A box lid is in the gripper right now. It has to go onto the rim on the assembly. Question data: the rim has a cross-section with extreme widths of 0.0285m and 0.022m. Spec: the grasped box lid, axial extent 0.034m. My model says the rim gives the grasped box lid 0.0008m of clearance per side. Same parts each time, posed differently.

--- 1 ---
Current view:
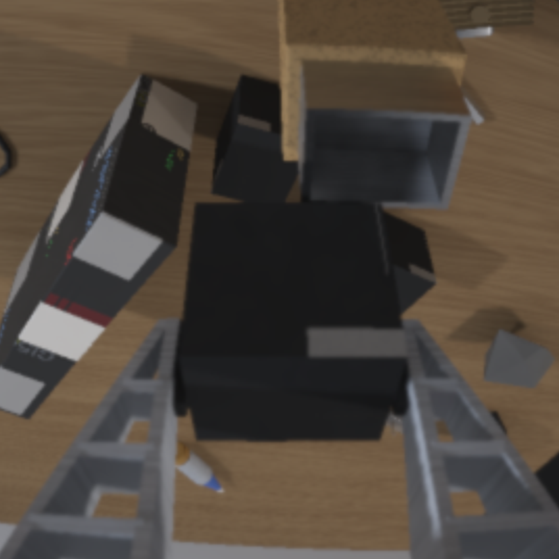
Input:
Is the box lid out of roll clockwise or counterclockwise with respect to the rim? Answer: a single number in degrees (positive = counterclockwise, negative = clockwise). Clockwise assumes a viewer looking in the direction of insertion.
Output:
0

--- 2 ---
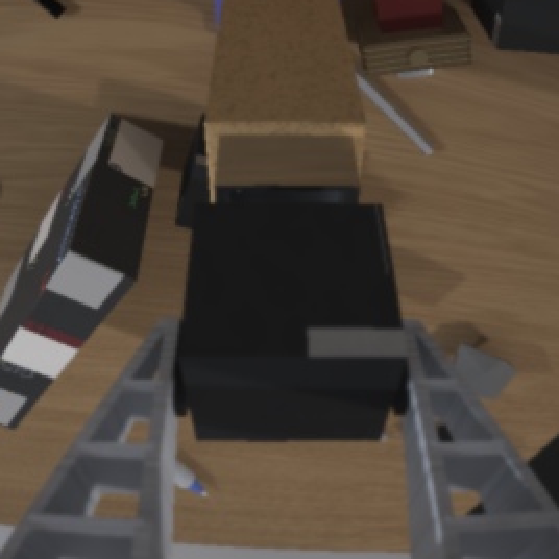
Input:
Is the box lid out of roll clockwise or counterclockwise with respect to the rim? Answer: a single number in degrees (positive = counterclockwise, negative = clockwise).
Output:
0

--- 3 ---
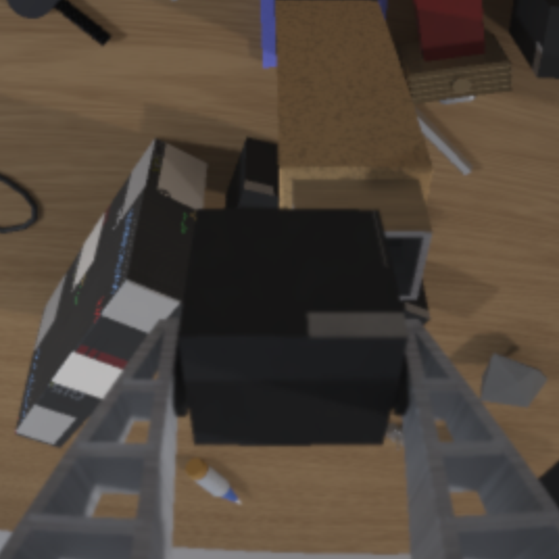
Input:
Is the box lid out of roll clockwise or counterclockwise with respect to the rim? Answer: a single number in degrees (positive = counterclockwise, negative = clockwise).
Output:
-2

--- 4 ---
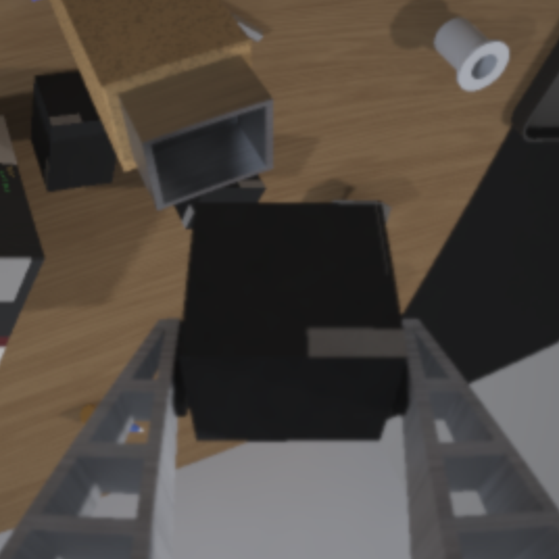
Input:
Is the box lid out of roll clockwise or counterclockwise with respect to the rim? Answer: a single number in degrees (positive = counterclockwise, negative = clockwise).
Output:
-2

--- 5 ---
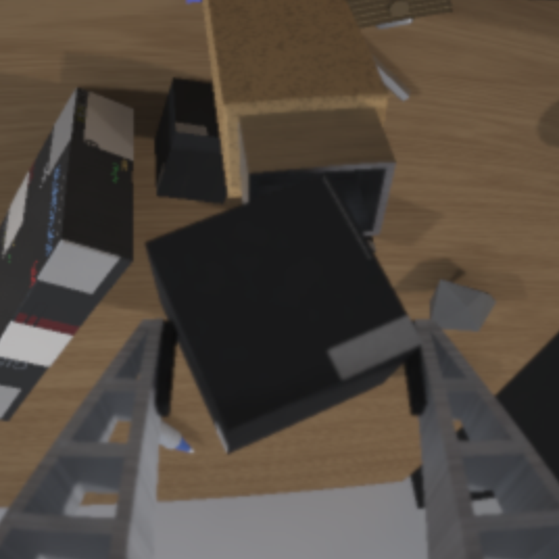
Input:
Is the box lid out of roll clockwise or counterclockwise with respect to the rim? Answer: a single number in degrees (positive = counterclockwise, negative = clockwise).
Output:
+1

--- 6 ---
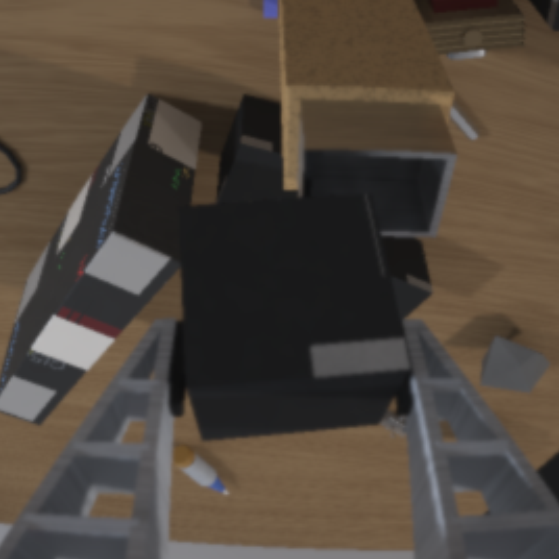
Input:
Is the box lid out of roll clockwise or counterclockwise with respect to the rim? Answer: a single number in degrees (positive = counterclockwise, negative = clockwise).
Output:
0

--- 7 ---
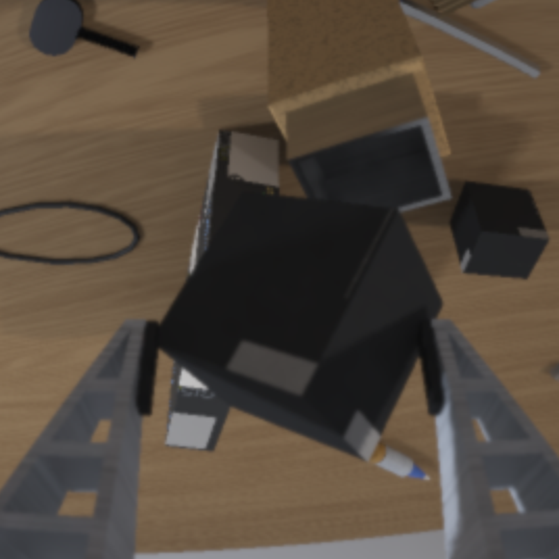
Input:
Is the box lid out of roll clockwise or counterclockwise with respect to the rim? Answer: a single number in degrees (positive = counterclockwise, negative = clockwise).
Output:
+4

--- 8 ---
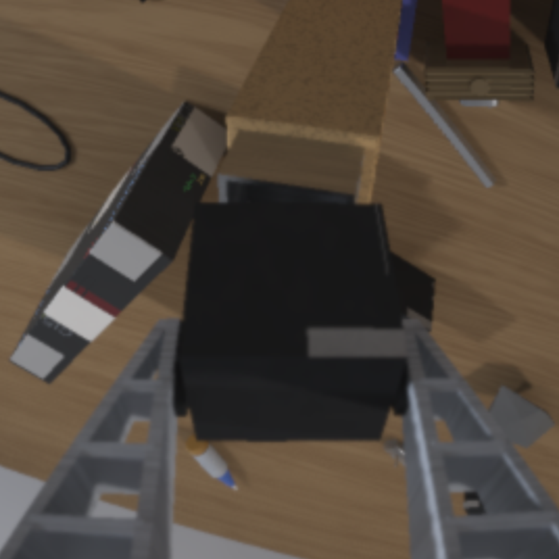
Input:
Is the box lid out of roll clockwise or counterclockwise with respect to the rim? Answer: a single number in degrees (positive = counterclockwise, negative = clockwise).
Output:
0
